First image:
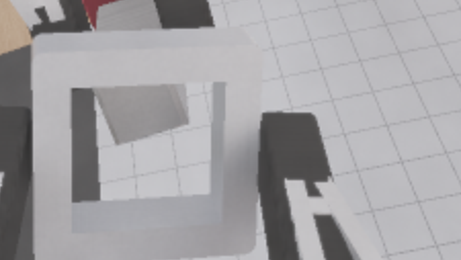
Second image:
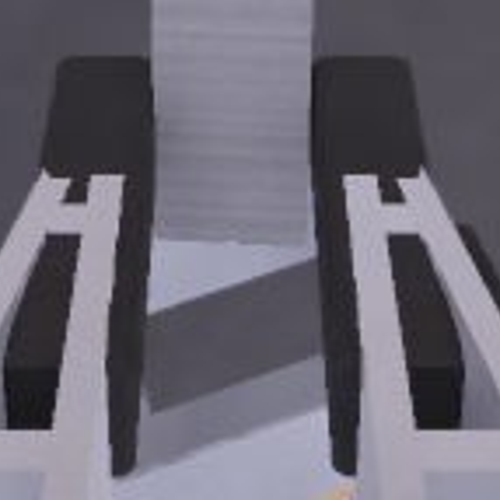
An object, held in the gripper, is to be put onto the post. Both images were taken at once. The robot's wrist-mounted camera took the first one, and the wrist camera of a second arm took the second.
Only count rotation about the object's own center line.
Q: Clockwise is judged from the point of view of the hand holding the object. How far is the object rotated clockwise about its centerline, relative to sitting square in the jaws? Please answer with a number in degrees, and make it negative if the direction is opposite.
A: -0.5
